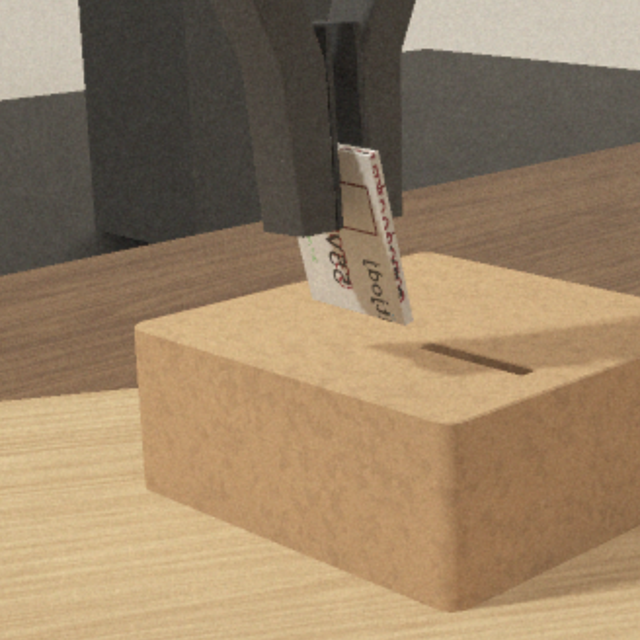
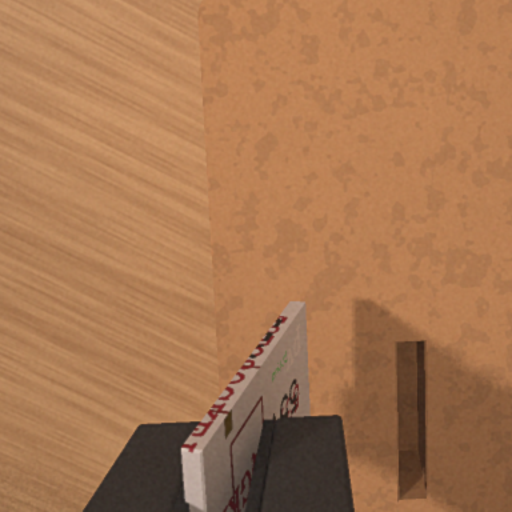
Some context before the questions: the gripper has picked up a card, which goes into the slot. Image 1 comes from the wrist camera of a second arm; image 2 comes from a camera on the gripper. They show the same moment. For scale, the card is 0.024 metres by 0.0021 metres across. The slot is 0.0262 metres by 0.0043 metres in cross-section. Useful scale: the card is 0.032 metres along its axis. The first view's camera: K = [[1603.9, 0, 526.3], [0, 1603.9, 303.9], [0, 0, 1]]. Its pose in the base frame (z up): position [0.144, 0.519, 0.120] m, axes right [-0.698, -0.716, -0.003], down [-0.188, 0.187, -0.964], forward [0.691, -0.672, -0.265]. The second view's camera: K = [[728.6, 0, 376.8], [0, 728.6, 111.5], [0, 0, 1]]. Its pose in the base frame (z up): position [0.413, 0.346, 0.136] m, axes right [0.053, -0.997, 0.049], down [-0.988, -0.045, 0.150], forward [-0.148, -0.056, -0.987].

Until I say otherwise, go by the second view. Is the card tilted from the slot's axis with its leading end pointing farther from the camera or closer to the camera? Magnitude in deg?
Closer, 1.0 deg

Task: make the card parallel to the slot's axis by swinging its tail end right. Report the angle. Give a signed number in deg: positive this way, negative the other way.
14.4

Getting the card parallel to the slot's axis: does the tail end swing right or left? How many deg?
Right, 14.4 deg

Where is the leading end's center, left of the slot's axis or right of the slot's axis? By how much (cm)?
Left, 1.6 cm

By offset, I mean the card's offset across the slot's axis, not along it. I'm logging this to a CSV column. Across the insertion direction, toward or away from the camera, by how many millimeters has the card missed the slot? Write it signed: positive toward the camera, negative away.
13

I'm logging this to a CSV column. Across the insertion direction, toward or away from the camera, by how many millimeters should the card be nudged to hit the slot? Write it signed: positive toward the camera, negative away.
-13

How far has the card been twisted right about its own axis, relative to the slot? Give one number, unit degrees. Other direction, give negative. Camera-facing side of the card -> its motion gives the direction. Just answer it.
0.0

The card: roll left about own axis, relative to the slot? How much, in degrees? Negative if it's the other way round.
0.0
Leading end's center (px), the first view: (362, 310)
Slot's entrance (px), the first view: (475, 357)
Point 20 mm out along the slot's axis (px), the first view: (474, 250)
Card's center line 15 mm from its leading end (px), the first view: (344, 234)
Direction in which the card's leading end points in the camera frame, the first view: [0.15, 0.88, 0.45]
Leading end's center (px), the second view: (302, 383)
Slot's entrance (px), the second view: (411, 422)
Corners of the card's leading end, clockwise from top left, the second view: (290, 300), (306, 301), (312, 464), (298, 462)
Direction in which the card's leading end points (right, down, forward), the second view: [0.20, -0.17, 0.96]
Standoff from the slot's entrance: 1.0 cm
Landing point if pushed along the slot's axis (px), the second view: (305, 349)
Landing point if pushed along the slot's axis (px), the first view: (363, 363)
